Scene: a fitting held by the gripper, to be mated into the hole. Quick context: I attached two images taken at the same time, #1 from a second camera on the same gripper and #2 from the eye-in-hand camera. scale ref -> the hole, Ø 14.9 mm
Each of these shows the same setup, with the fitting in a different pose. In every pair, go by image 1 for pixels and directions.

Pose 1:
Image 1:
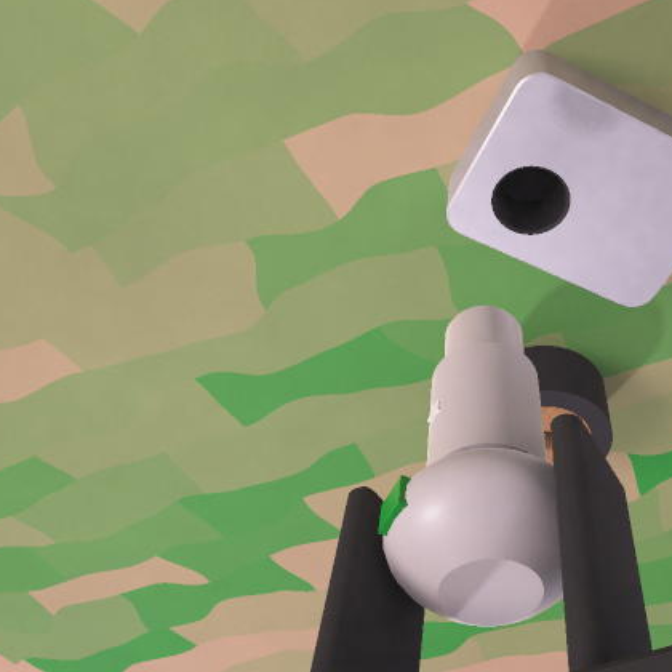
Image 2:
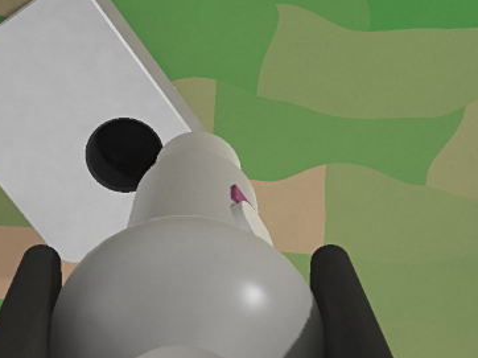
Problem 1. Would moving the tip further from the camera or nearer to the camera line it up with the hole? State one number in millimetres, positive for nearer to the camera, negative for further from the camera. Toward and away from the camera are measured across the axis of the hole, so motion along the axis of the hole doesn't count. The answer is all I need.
13.4
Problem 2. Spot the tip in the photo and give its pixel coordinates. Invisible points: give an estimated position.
[483, 335]
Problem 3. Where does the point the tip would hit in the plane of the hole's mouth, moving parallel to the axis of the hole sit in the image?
[486, 256]

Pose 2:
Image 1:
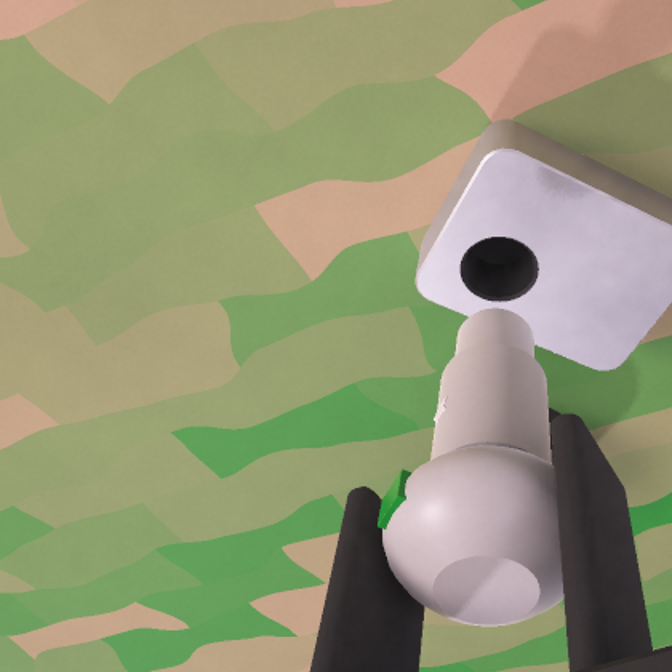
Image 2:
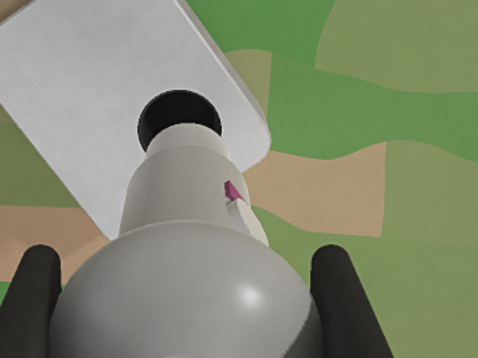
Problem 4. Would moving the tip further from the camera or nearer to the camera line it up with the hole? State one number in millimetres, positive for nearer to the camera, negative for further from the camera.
2.2
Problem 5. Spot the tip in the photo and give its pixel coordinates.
[495, 338]
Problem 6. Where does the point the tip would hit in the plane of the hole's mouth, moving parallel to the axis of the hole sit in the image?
[496, 278]

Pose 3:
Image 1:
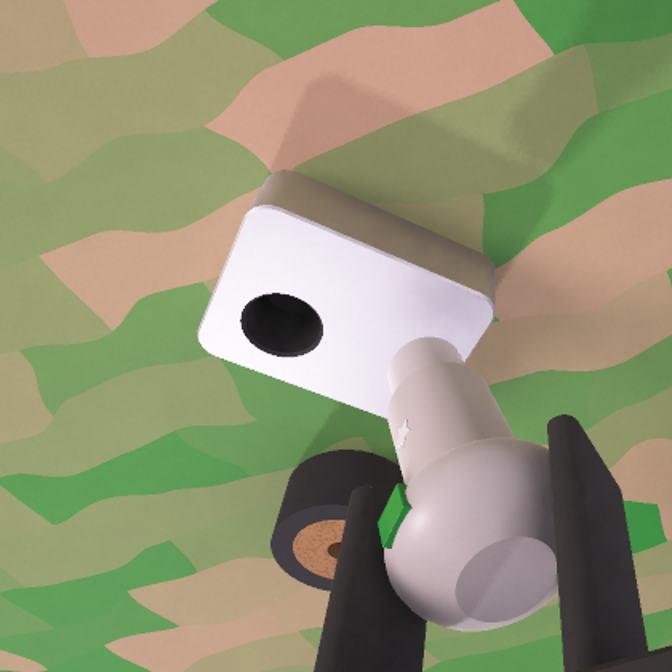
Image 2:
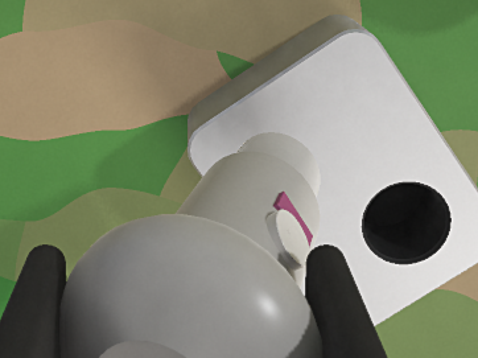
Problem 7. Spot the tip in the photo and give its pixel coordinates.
[424, 369]
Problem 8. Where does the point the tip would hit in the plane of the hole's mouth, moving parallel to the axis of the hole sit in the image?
[429, 332]

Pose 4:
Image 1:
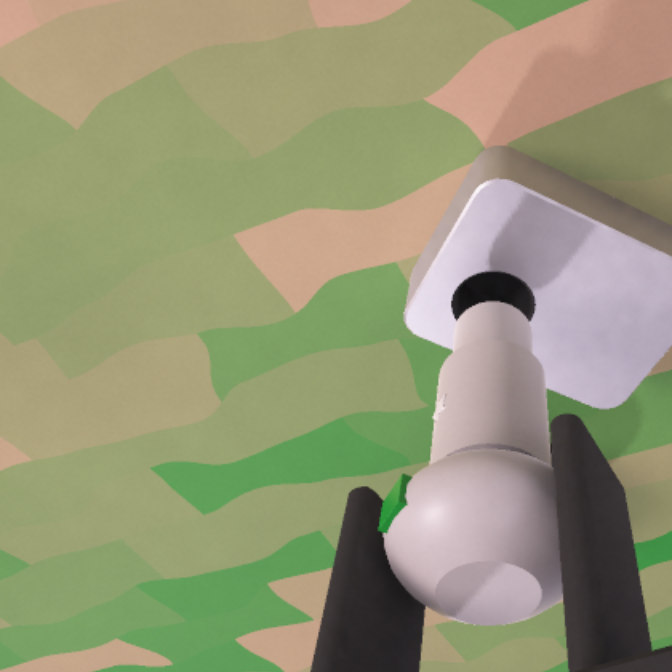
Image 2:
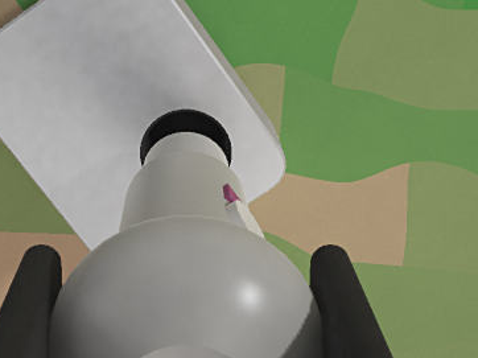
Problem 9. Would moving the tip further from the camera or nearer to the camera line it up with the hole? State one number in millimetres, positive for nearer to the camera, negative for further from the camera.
0.0
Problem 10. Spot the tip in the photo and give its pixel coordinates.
[493, 330]
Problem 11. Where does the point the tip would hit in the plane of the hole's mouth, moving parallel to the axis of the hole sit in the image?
[493, 305]

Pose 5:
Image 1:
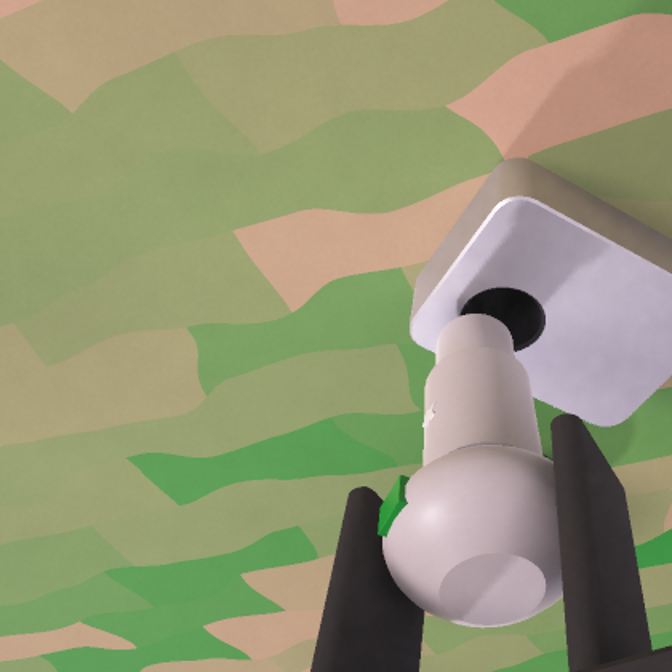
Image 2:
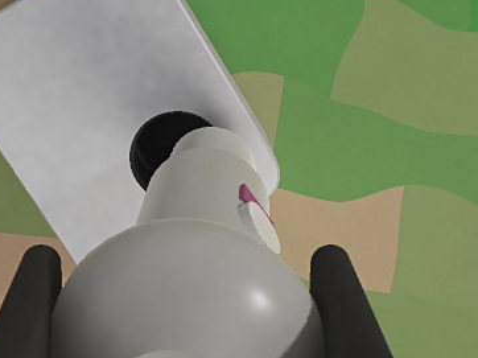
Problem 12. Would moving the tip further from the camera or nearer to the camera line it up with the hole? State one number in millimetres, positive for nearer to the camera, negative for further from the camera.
2.5
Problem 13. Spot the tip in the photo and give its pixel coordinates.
[474, 343]
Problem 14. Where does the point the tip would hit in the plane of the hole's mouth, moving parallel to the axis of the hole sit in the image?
[475, 331]
